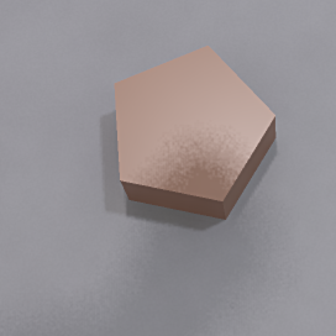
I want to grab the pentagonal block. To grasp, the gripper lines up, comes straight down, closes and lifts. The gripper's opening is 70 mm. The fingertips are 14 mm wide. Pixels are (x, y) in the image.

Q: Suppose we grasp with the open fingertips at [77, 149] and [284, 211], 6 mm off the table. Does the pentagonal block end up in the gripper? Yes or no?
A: Yes
